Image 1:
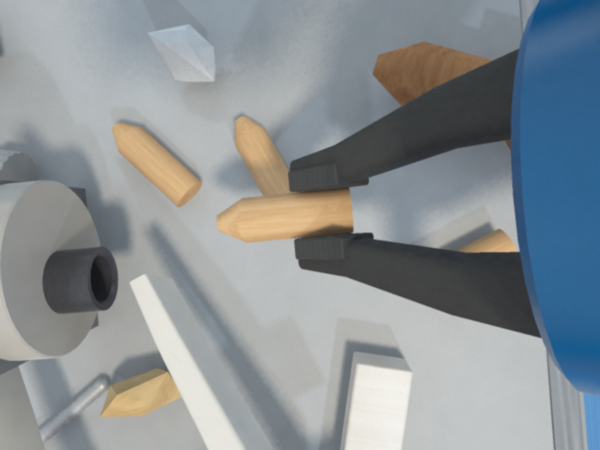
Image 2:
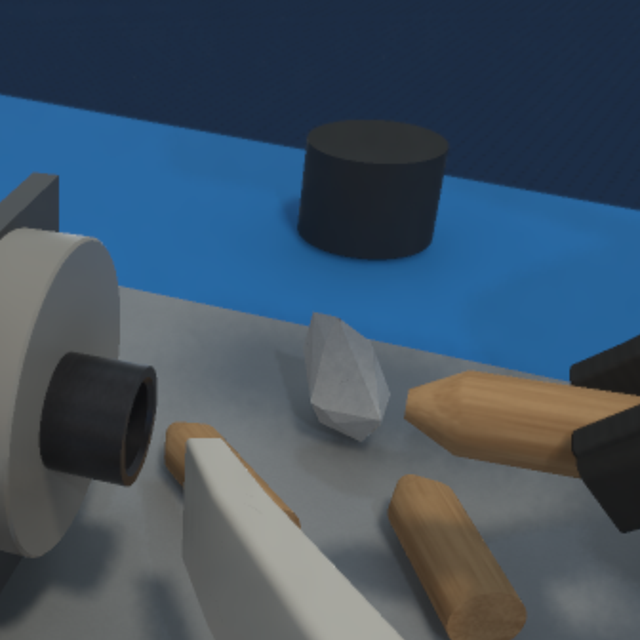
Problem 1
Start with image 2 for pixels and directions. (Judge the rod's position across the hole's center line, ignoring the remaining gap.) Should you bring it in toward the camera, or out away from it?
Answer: In toward the camera

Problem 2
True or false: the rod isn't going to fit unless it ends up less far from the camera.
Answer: True

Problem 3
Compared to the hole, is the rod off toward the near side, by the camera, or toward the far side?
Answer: Toward the far side, 9.8 mm.

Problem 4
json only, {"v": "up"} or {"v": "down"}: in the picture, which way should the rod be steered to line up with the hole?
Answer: {"v": "down"}

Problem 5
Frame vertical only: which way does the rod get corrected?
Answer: Toward the bottom
